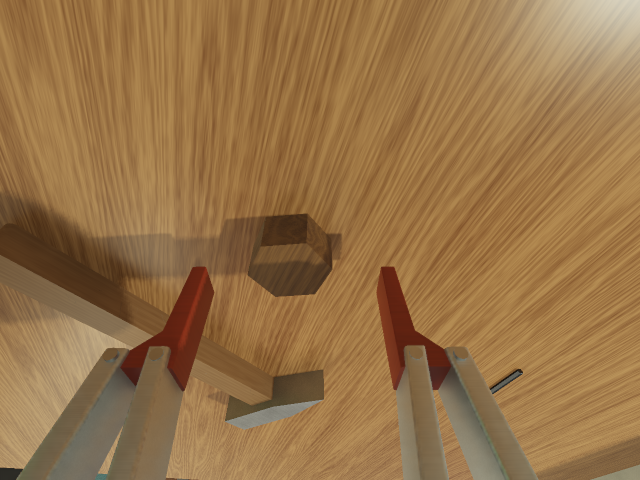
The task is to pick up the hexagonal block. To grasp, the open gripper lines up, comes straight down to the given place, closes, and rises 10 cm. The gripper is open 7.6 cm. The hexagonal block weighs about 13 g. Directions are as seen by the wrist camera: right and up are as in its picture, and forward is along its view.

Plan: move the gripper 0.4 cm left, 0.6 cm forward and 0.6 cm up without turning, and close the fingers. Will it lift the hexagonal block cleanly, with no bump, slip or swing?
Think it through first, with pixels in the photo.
Open fingertips: (206, 265) and (367, 265)
Their height above the table: 1.6 cm
Way in: clear.
The fingers overlap it by 0.5 cm from their tips.
Width at the pads: 3.8 cm
Once gripped, the pads press on it head-on.
Weight: about 13 g
Center of mass: (291, 256), 0.0 cm horizontally from the middle of where it's gripped
The pads can hold that.
Answer: Yes.
